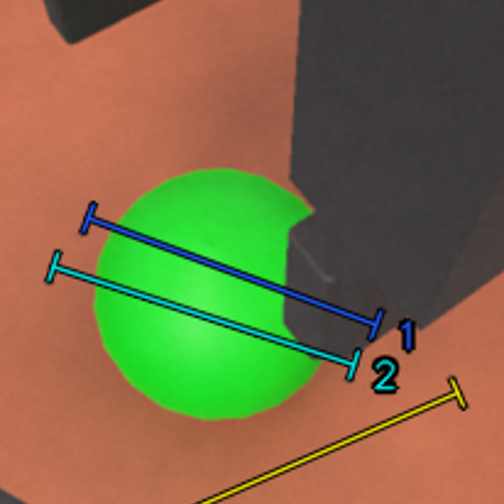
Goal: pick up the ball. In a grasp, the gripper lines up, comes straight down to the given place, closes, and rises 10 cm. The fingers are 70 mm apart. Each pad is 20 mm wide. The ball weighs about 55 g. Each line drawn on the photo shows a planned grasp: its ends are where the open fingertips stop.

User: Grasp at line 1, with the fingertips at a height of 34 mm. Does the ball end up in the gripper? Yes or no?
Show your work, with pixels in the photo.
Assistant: Open fingertips: (88, 218) and (376, 324)
Way in: clear.
The fingers overlap it by 22 mm from their tips.
Width at the pads: 54 mm
Once gripped, the pads press on it about 10° from head-on.
Weight: about 55 g
Center of mass: (219, 292), 4 mm horizontally from the middle of where it's gripped
The pads can hold that.
Answer: Yes
